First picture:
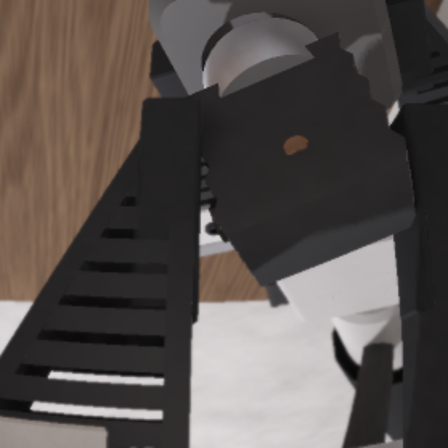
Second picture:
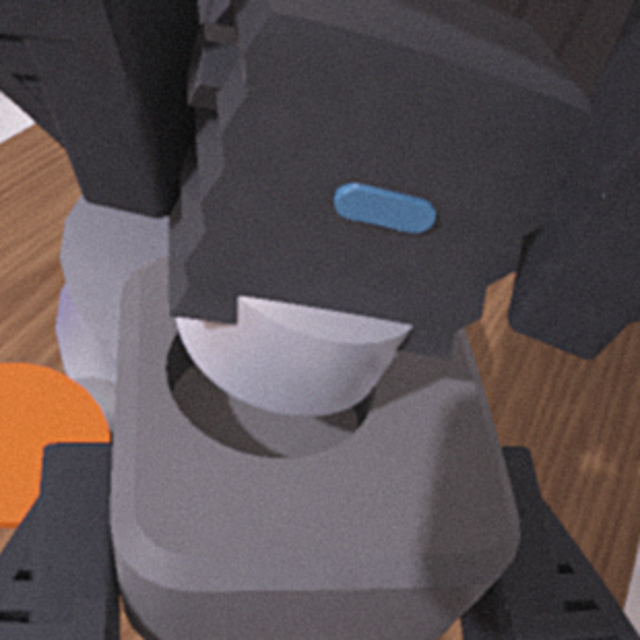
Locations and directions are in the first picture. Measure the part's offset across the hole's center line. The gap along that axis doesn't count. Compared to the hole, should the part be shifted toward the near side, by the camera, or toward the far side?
Toward the far side, 2 mm.

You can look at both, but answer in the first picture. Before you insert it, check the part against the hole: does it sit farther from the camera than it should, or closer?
Closer

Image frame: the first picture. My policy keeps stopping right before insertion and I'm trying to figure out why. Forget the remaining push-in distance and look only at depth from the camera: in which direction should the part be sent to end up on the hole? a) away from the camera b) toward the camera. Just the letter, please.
a

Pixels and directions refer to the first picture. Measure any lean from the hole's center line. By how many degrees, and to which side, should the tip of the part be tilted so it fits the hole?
11° to the right
